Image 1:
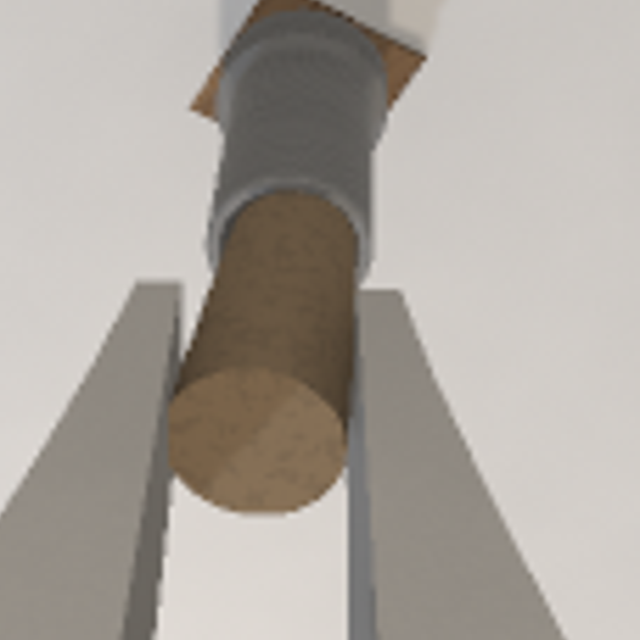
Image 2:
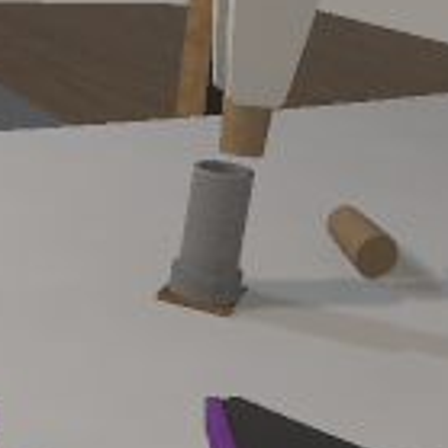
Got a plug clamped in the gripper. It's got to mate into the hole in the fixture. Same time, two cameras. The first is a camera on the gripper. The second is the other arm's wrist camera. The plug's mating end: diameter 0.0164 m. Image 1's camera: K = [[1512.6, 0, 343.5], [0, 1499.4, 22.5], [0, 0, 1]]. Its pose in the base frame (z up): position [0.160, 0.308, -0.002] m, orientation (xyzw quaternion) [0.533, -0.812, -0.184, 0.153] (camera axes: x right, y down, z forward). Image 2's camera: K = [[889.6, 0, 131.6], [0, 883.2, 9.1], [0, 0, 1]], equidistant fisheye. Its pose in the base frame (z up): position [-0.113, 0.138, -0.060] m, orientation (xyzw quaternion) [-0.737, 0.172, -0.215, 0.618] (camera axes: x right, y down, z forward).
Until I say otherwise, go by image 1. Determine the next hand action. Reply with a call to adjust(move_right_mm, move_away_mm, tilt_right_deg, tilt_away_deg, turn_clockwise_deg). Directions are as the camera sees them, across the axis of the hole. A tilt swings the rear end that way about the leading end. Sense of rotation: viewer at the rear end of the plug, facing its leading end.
adjust(-0.5, 4.5, 4, 0, 0)
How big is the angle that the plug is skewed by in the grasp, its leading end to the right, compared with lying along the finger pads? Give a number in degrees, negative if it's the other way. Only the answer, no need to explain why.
6
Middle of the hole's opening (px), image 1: (289, 250)
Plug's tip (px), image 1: (294, 245)
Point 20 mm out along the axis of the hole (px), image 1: (280, 356)
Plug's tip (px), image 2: (240, 153)
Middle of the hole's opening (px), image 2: (224, 168)
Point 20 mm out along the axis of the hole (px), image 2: (233, 107)
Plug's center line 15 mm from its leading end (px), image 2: (247, 107)
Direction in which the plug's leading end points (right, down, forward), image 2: [-0.13, 0.99, 0.00]
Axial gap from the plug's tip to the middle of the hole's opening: 5.6 mm
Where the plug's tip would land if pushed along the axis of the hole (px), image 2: (238, 169)
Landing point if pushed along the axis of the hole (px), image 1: (296, 219)
